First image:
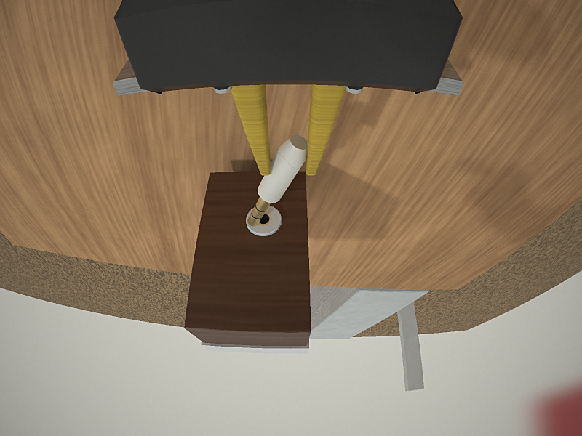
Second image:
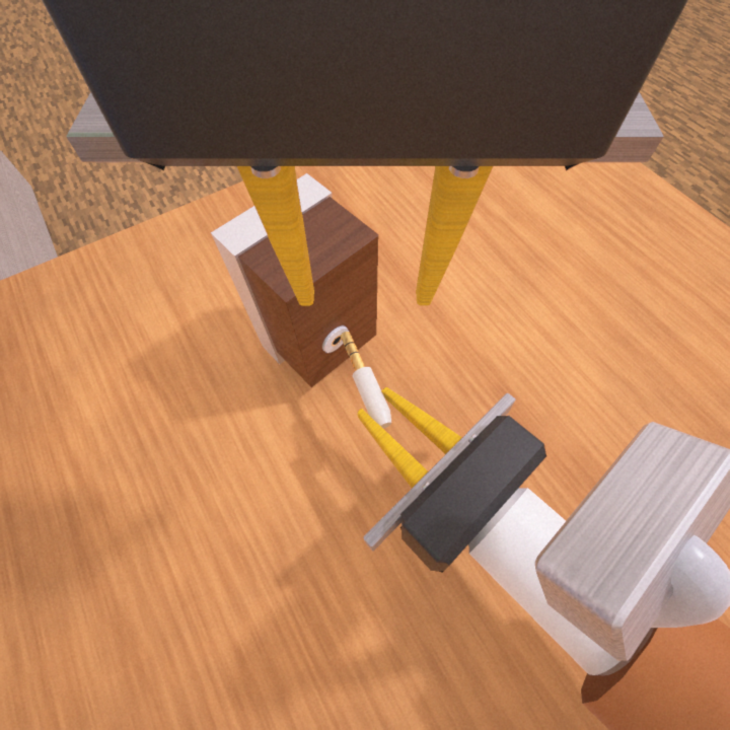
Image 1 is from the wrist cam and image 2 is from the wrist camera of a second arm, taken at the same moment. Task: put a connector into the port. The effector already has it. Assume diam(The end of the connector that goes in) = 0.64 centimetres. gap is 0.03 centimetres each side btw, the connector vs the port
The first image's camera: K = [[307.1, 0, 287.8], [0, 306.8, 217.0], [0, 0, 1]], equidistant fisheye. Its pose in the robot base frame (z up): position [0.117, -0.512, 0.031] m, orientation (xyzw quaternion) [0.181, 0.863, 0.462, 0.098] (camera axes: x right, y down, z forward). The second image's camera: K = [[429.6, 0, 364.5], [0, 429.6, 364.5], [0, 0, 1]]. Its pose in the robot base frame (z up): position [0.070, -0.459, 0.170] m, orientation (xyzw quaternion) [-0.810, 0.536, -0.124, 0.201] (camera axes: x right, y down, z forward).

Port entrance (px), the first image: (263, 218)
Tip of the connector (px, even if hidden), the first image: (252, 222)
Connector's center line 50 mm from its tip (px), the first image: (284, 166)
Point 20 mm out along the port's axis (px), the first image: (261, 197)
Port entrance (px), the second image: (336, 340)
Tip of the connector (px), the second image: (344, 333)
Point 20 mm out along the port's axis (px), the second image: (358, 361)
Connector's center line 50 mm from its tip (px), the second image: (374, 401)
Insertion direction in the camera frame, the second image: [-0.68, -0.65, 0.34]
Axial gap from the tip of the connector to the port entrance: 1.0 mm
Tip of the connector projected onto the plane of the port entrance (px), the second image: (343, 332)
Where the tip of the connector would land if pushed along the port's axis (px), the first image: (252, 223)
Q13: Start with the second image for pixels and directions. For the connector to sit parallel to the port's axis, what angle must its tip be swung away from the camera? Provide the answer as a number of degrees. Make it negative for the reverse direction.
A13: -9
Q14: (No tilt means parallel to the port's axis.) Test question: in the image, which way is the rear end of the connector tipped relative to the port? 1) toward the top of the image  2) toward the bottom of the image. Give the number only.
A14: 2
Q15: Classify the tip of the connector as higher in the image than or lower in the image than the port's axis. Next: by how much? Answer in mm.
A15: Higher, 6.6 mm
